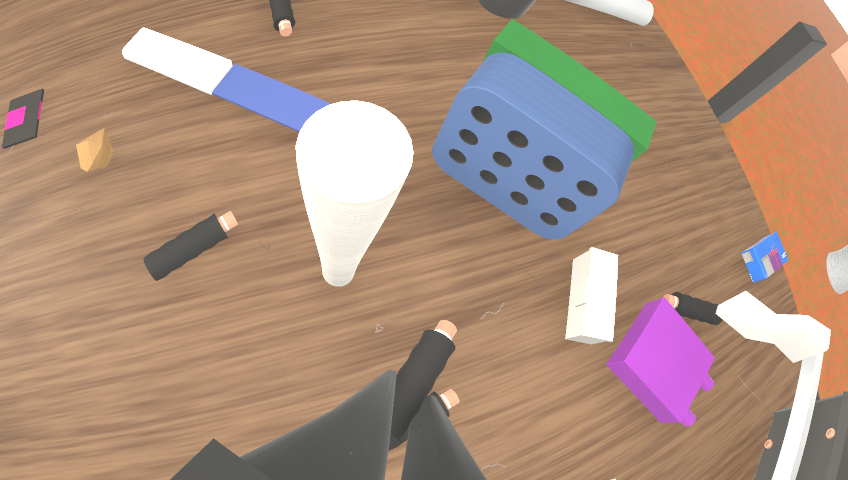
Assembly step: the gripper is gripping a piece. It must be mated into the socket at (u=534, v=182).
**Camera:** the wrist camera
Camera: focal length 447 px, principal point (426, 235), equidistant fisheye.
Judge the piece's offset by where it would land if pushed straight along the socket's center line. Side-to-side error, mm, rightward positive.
-1.1 mm

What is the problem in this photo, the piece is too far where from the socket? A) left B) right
A

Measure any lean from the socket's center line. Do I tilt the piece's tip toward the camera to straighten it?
Yes.

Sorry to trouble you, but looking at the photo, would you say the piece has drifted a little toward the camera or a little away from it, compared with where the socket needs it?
away
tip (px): (448, 325)
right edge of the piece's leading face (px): (456, 330)
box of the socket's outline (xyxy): [526, 175, 543, 189]
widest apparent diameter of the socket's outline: 20 px
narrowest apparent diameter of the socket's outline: 11 px
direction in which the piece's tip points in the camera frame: [0.48, -0.66, 0.58]
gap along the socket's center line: 63.2 mm
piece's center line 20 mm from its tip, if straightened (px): (417, 376)
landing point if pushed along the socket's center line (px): (528, 188)
